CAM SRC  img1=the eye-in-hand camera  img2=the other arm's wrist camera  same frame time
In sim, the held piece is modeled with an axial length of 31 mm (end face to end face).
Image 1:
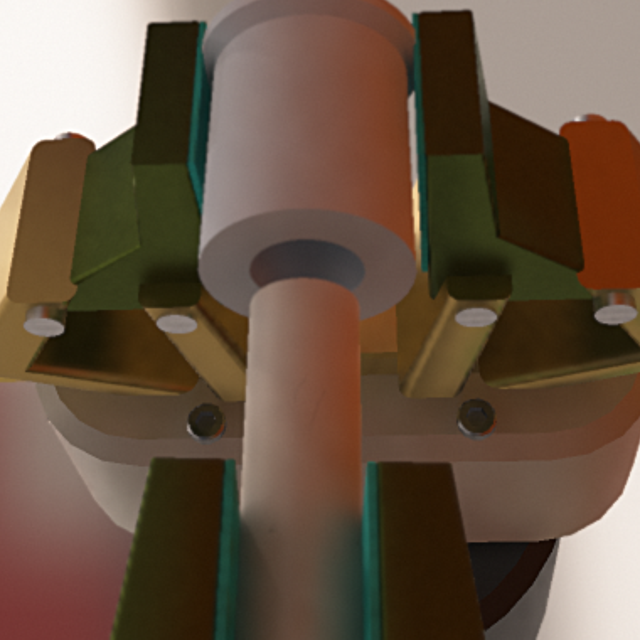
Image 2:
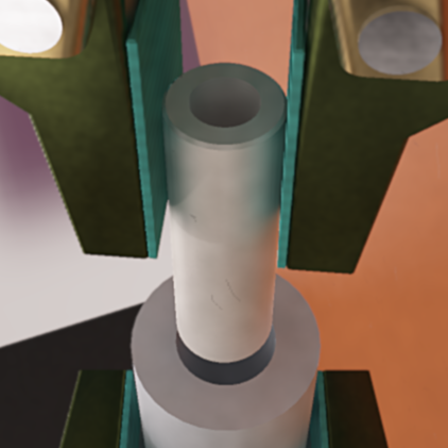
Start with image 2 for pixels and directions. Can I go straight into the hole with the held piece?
Yes. It's lined up and straight, so slide it straight in.
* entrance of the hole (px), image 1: (307, 271)
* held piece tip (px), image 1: (304, 307)
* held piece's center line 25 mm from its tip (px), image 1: (299, 593)
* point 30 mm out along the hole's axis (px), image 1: (301, 610)
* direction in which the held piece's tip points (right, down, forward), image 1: [0.02, -0.73, 0.68]
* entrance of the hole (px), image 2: (225, 338)
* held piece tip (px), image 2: (224, 318)
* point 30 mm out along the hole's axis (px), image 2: (226, 142)
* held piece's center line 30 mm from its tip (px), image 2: (224, 109)
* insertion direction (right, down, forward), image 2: [-0.01, 0.72, 0.69]
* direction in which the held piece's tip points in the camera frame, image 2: [-0.01, 0.72, 0.69]
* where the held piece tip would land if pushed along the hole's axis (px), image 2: (224, 338)
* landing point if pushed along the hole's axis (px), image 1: (305, 271)
